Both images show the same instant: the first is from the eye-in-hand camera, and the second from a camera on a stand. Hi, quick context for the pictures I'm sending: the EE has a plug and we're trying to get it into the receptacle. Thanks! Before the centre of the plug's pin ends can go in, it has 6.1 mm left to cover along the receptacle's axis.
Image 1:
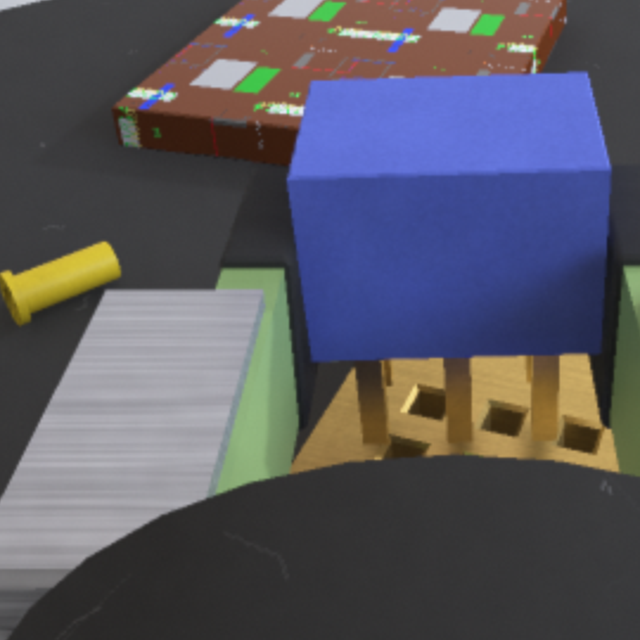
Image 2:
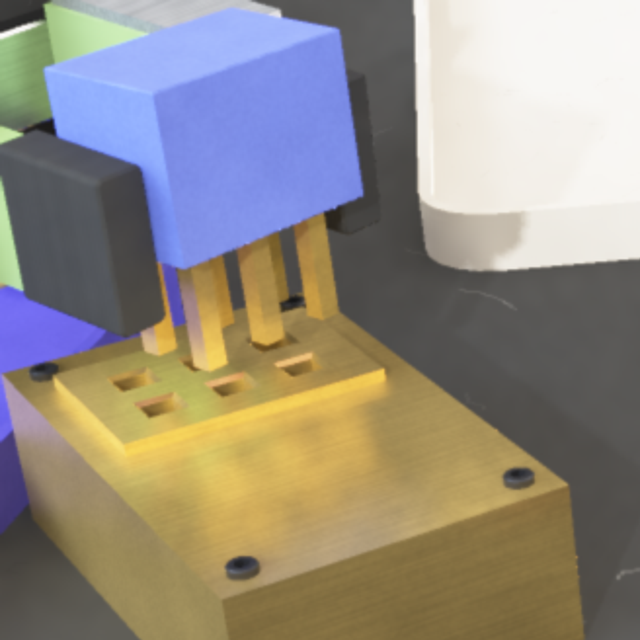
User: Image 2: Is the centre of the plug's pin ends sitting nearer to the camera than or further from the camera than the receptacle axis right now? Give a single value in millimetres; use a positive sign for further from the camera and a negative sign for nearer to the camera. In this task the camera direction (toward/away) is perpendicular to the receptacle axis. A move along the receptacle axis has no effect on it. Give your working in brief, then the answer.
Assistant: Image 2: bottom at (243, 331), receptacle at (218, 371)
Image 1: bottom at (459, 404), receptacle at (490, 444)
Let g be the gap along the axis, d the offset away from image 2's camera, and s the offset to the right in image 2
s ≈ 4.9 mm
In image 2 it looks 5.9 mm out along the axis: 0.91 g + 0.41 d = 5.9
In image 1 it looks 5.8 mm out along the axis: 0.72 g - 0.56 d + 0.41 s = 5.8
Solving: g = 6.0 mm, d = 1.0 mm
Answer: 1.0
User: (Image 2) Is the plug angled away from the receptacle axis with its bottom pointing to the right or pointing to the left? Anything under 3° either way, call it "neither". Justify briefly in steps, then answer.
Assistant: Bottom at (243, 331)
30 mm back along its center line: (212, 156)
If it were straight, that would be at (214, 158)
The difference has a component of 1.3 px to the left
At about 6.55 px/mm, that's 1.3 / 6.55 = 0.2 mm
Its back end leans asin(0.2 / 30) = 0° that way
Answer: neither
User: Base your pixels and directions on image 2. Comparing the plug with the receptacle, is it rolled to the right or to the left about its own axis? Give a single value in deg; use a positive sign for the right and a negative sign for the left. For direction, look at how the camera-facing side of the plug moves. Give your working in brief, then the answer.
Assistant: Across its bottom, its midline runs from (176, 361) to (306, 303)
Matched to the receptacle, that would run from (161, 353) to (321, 310)
So it's rolled about 19° to the right
Answer: 19
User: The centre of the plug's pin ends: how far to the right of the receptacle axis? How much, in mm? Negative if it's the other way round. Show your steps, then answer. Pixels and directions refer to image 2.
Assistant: Bottom at (243, 331), receptacle at (218, 371)
Gap along the axis ≈ 6.1 mm
Pushed straight in, it lands at (248, 365)
Its miss has a component of 31.1 px to the right
Scale that way ≈ 6.3 px/mm
Offset = 31.1 / 6.3 = 4.9 mm
Answer: 4.9
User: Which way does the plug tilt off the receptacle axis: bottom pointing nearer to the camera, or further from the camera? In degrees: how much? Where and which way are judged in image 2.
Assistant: Nearer, 1°
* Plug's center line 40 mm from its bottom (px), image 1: (450, 173)
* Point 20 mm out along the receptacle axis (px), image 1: (490, 339)
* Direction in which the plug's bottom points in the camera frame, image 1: [0.03, 0.83, 0.55]
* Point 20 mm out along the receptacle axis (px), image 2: (198, 258)
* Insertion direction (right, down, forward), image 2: [0.02, 0.87, 0.48]
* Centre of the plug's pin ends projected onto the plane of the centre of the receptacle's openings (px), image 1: (460, 434)
